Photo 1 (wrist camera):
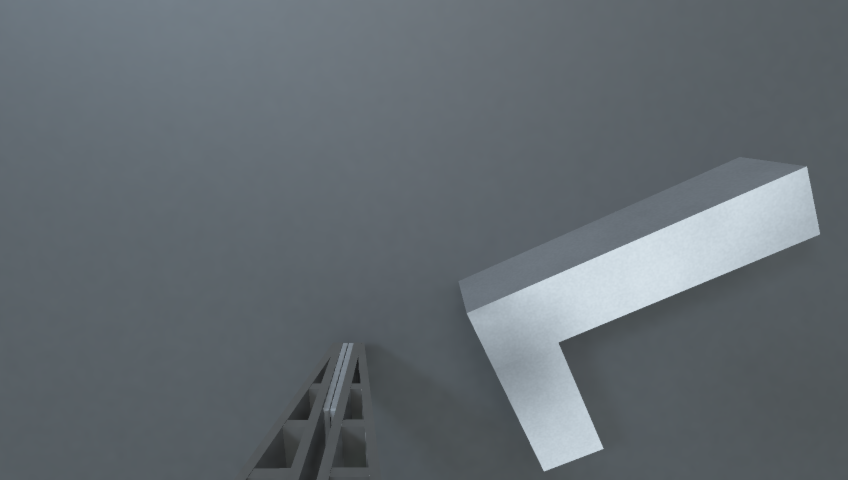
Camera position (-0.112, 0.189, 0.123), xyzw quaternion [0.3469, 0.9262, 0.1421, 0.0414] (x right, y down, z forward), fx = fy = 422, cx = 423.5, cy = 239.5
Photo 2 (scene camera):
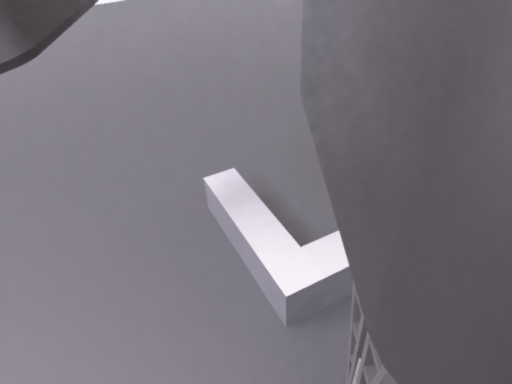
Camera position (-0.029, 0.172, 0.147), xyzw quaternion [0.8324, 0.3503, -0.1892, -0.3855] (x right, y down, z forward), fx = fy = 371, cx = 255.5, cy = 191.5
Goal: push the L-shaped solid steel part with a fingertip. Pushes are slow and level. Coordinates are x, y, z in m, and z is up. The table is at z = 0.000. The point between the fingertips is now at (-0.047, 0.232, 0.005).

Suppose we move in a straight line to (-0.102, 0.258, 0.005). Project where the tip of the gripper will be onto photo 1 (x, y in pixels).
(534, 309)

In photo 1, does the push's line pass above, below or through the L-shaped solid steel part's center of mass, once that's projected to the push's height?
Through it

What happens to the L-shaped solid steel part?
It slides along with almost no turn.

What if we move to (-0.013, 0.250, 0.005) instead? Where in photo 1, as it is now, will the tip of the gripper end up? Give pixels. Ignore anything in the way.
(314, 451)
